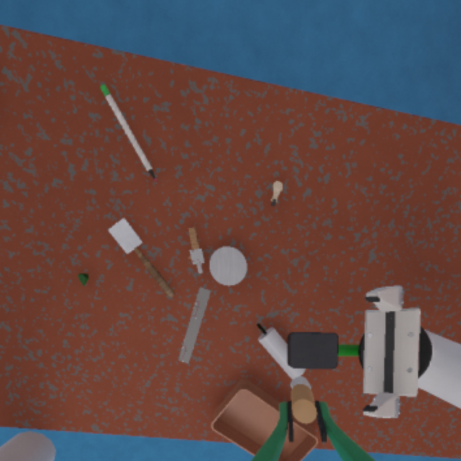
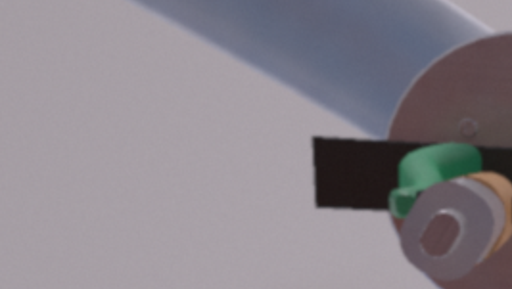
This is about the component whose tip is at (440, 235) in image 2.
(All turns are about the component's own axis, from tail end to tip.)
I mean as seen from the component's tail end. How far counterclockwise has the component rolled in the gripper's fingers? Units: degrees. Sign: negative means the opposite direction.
31
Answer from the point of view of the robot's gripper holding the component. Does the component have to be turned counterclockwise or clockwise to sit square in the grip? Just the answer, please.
clockwise
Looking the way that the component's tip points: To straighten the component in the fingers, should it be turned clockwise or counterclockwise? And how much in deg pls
31 degrees clockwise
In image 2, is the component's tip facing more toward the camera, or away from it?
toward
